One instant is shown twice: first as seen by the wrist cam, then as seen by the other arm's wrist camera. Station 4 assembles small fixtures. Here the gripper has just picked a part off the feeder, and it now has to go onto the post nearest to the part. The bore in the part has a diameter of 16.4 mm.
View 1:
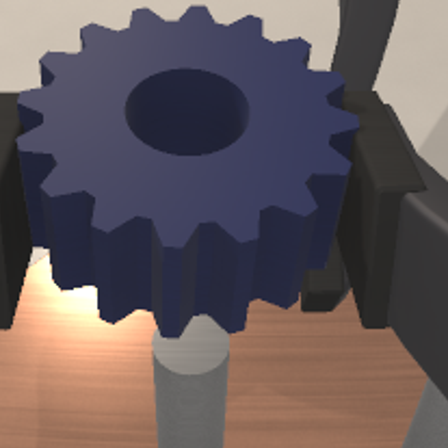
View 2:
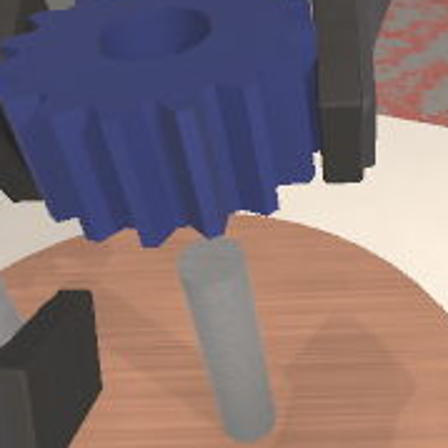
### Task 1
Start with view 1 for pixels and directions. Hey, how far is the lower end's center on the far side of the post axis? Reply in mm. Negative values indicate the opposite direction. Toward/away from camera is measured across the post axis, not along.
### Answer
+4.1

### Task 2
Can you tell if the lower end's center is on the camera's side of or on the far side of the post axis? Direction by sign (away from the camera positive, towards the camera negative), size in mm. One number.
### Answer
+4.1

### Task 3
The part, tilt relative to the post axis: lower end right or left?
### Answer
Left

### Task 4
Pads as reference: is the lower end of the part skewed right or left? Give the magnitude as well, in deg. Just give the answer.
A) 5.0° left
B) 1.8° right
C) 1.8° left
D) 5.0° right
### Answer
C
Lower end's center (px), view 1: [183, 207]
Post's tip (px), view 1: [190, 342]
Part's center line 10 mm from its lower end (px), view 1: [185, 161]
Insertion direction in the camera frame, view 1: [0.00, 0.82, 0.58]
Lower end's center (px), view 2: [185, 150]
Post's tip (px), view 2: [211, 260]
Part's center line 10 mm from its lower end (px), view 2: [170, 95]
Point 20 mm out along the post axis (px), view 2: [191, 178]
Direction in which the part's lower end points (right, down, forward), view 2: [0.08, 0.76, 0.65]
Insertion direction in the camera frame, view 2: [0.05, 0.72, 0.69]
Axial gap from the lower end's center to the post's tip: 28.9 mm
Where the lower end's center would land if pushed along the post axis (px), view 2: [215, 275]
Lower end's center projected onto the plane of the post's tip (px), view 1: [184, 322]
